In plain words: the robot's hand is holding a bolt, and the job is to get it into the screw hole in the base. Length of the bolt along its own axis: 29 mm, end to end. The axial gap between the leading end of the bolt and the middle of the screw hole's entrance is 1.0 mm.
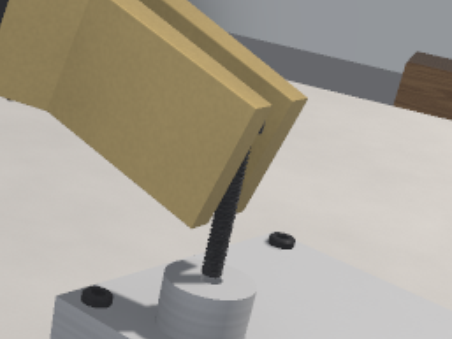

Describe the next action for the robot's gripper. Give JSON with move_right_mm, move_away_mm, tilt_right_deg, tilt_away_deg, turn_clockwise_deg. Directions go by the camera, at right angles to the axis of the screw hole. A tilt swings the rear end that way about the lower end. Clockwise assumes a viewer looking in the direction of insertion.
{"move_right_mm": 0.1, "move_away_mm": -0.1, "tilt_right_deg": 0, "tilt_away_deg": 0, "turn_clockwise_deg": 0}
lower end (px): [211, 273]
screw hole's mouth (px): [210, 279]
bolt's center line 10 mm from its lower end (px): [223, 221]
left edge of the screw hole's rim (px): [198, 276]
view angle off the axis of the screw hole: 67°
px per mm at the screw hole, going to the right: 5.5
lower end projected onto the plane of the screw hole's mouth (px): [210, 278]
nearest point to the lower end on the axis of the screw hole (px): [211, 273]
